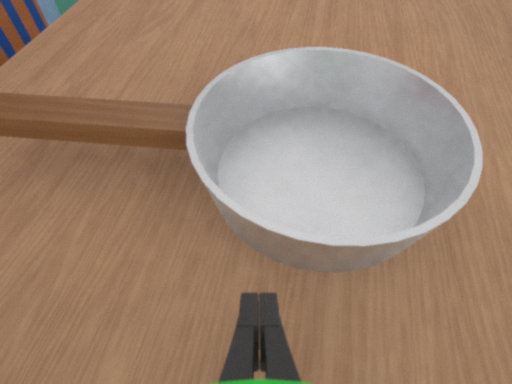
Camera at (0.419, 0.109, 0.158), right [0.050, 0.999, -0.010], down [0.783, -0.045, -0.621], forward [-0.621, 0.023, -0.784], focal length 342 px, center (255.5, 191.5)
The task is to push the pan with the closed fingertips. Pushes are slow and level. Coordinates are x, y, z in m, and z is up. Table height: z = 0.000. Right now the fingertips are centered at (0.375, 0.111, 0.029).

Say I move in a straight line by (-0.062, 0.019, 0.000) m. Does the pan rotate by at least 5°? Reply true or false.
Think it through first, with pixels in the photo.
The push goes from (259, 313) to (291, 183).
In the photo, it goes mostly up.
The center of mass is at (305, 156). Projected to the push's height, it's at (307, 138).
The push's line passes through the center of mass.
Pushing up, through the center of mass, slides it with almost no turn.
Answer: false
